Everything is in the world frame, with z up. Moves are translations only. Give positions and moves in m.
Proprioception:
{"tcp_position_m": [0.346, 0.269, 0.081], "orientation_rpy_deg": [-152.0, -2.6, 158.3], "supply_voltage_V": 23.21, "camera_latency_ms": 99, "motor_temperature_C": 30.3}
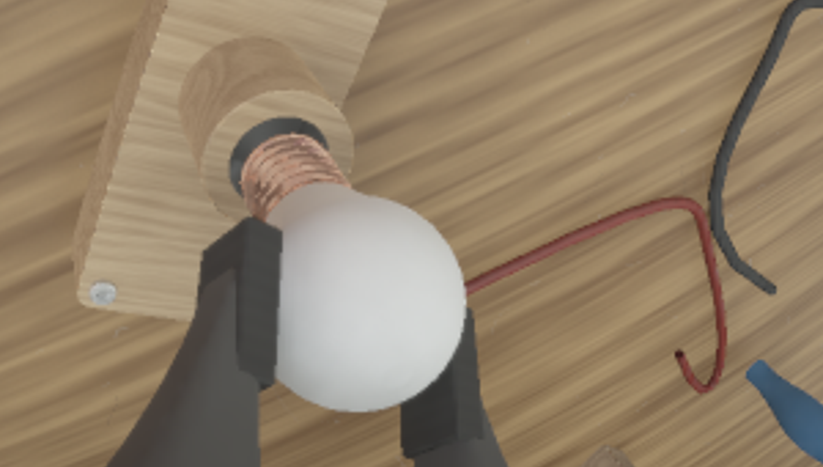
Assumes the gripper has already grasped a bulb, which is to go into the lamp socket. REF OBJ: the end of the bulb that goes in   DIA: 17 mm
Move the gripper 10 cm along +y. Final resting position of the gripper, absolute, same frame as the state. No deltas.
[0.346, 0.369, 0.081]
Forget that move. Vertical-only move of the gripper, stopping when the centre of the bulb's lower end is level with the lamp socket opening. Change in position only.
[0.000, 0.000, -0.004]
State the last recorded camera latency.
99 ms
